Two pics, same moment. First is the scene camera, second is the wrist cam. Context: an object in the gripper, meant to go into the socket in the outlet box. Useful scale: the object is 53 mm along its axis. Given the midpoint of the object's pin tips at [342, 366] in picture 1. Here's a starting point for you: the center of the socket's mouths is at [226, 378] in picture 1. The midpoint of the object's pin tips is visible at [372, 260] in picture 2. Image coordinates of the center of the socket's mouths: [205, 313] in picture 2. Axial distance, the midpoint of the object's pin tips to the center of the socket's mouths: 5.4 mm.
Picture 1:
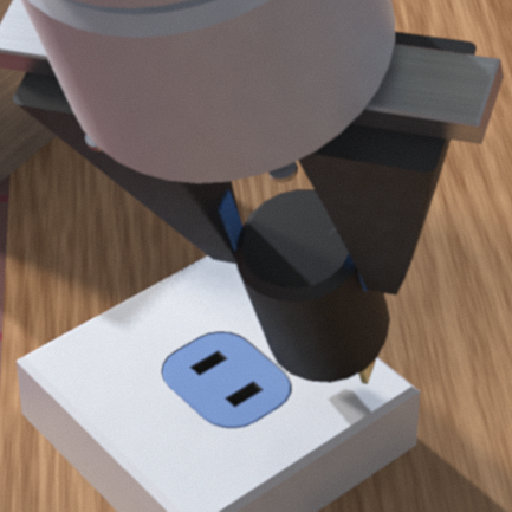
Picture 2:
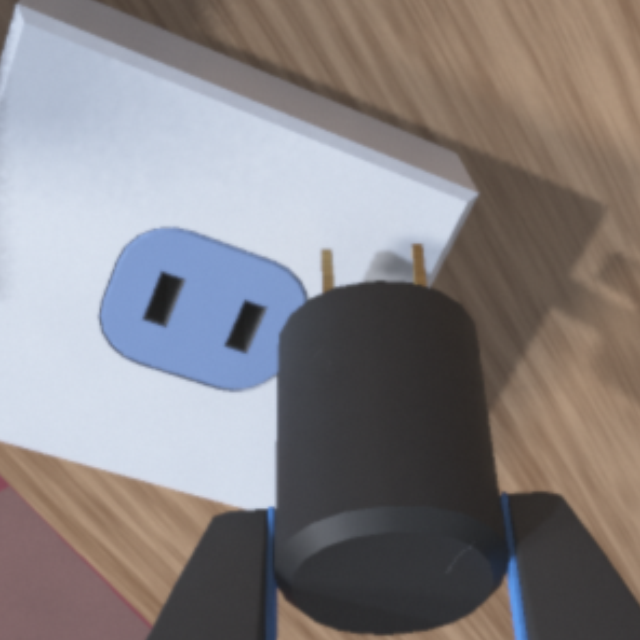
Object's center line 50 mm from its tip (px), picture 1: [300, 246]
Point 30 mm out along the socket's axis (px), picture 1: [224, 280]
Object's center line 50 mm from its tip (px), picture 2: [391, 565]
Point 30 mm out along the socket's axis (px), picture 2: [204, 423]
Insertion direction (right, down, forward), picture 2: [-0.14, -0.53, 0.84]
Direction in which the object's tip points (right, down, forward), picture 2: [-0.06, -0.77, 0.63]
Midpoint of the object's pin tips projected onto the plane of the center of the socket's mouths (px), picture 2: [368, 245]
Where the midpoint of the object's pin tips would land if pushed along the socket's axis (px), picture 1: [341, 383]
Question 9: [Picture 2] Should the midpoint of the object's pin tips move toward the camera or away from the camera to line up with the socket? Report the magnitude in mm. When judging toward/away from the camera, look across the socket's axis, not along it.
Away, 8 mm
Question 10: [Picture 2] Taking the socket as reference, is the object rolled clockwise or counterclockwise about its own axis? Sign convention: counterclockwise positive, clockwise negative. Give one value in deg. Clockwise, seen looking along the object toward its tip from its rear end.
29
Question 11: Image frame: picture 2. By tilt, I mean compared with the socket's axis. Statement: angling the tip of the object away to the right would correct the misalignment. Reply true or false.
false
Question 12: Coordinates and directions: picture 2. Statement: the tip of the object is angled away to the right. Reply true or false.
true
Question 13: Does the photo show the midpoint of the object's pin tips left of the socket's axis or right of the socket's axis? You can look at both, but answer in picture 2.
Right
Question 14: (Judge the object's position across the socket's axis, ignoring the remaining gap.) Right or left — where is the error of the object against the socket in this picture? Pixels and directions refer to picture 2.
Right
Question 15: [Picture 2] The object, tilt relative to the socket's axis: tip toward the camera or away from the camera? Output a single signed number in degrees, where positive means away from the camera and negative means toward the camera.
-19
